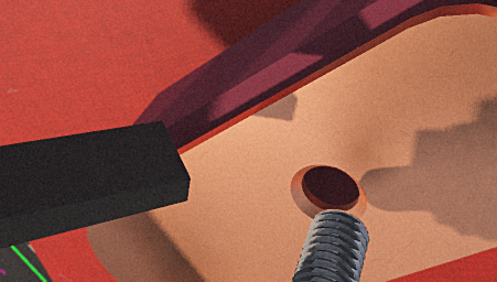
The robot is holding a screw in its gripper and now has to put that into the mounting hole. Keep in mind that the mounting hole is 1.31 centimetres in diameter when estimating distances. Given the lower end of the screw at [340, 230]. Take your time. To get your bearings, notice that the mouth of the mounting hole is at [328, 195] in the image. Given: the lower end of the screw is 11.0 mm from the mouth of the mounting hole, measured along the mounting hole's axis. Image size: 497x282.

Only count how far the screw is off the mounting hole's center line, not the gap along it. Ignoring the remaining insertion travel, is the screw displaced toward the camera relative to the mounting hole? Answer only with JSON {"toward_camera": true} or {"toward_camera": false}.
{"toward_camera": true}
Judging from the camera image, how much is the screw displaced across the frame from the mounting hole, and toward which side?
5 mm toward the right
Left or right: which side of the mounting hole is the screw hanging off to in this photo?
right
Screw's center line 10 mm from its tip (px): [328, 270]
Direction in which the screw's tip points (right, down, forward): [0.30, -0.45, 0.84]
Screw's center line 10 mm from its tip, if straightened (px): [328, 270]
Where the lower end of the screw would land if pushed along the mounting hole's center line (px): [351, 192]
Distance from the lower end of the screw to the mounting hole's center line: 6 mm
